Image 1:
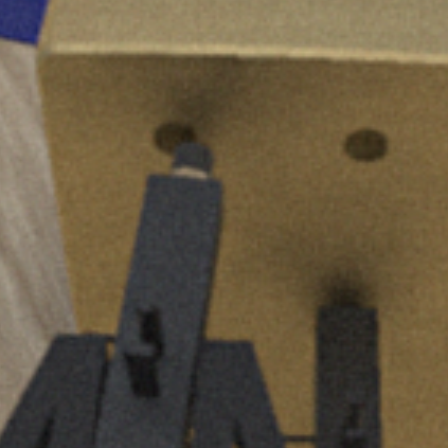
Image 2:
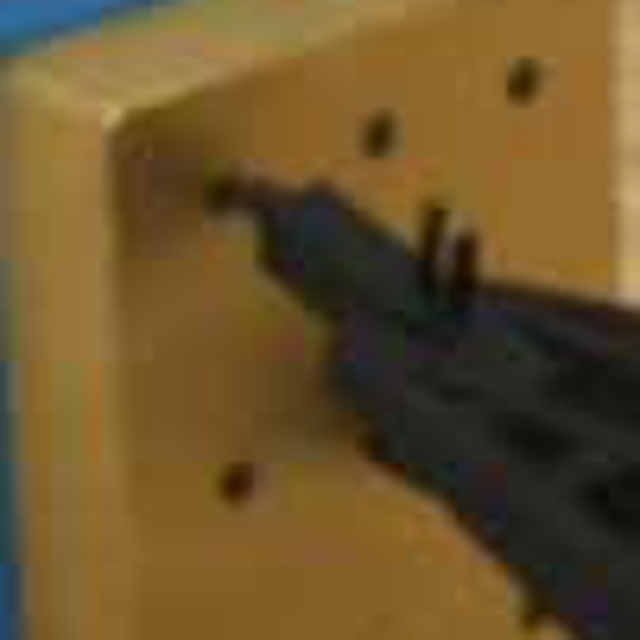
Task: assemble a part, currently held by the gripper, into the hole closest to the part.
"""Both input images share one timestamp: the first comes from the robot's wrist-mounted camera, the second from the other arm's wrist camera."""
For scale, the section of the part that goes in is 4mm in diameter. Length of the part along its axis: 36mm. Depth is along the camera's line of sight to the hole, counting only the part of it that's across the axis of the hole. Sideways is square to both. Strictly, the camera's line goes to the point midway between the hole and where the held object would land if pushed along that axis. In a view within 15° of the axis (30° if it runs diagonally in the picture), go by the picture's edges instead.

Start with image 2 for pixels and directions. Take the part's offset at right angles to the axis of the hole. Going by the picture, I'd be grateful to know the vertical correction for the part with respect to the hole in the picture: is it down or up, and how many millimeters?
Down, 1.1 mm

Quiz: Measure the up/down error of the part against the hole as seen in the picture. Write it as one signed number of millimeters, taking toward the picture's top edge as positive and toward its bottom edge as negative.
+1.1 mm

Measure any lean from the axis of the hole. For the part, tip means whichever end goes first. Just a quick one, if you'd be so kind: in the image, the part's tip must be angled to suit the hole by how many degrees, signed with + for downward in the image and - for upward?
+11°

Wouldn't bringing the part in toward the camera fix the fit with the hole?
Yes

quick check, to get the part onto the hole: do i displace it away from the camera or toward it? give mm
toward the camera, 1.6 mm

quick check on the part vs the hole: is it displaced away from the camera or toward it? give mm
away from the camera, 1.6 mm
